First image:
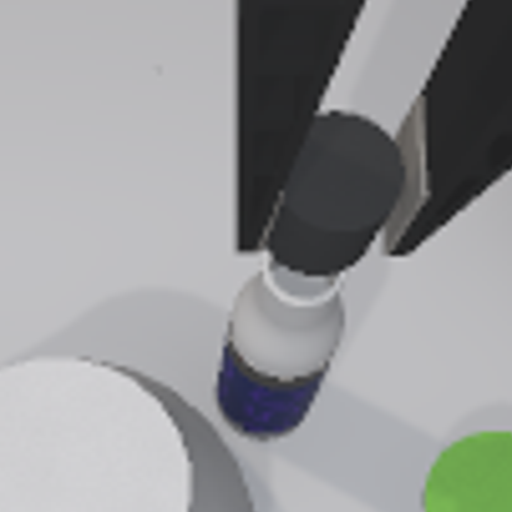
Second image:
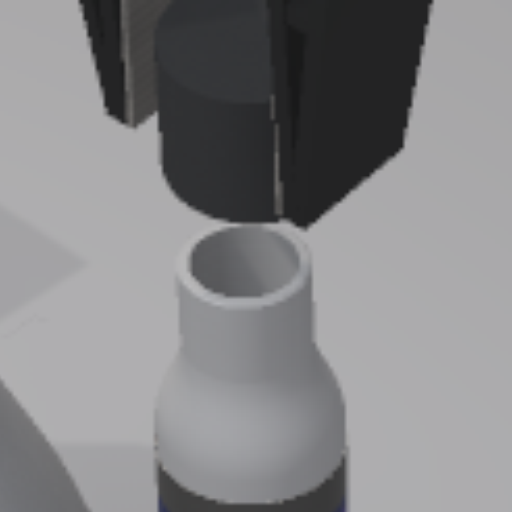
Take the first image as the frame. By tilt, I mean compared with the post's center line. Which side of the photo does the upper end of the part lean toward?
The right.
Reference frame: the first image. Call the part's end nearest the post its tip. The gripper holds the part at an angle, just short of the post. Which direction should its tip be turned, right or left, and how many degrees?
Right, 4 degrees
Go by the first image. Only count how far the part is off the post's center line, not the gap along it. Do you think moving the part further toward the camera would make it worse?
No
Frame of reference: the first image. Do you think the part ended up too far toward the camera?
No
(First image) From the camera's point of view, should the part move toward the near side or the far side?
Toward the near side.
